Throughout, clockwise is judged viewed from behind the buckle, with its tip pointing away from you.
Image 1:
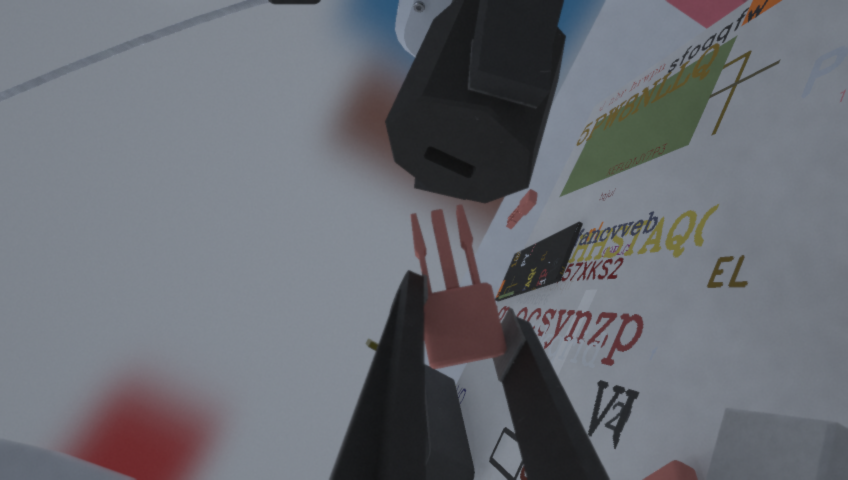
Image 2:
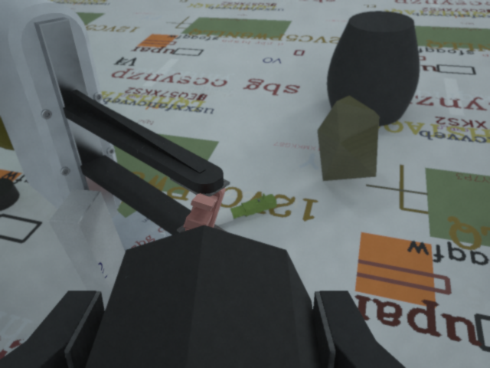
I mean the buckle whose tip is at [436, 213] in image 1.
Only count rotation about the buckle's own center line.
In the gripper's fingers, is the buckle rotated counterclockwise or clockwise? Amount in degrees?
Counterclockwise, 18°
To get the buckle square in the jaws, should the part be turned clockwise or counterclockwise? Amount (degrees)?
Clockwise, 18°
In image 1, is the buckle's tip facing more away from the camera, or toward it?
Away
